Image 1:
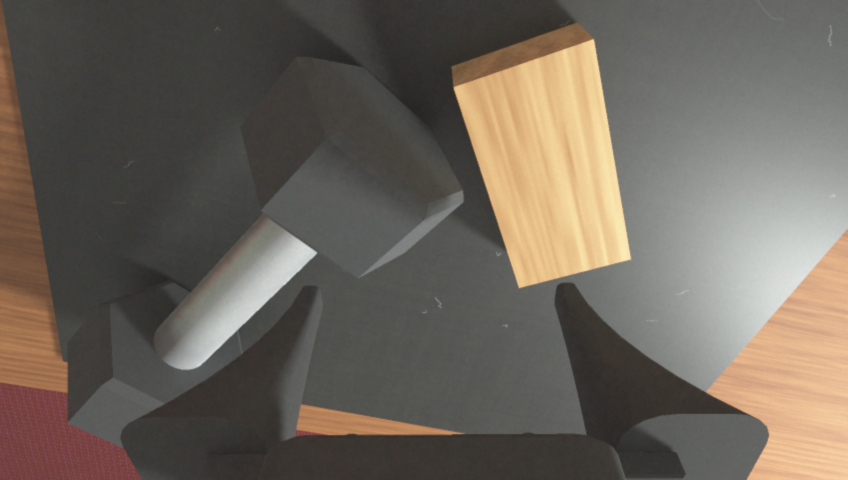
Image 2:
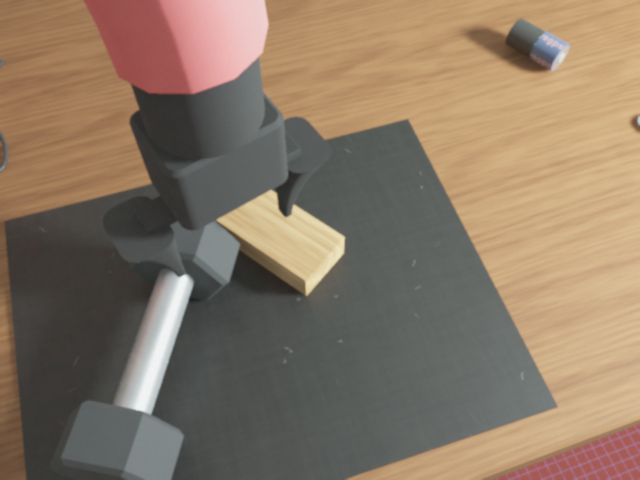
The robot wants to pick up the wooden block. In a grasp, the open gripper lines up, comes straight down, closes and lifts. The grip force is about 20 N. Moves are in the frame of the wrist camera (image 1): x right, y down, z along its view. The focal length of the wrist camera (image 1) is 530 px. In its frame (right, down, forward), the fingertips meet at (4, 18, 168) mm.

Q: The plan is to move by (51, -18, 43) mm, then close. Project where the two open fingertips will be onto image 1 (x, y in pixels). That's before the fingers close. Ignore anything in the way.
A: (469, 240) and (656, 238)

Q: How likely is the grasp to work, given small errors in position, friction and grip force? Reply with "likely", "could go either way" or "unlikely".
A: likely

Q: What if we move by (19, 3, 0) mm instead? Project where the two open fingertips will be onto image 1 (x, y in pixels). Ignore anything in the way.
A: (381, 306) and (616, 303)

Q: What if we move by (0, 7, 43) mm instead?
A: (342, 301) and (528, 299)

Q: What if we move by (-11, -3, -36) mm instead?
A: (249, 299) and (545, 296)

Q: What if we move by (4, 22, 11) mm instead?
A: (339, 356) and (557, 354)
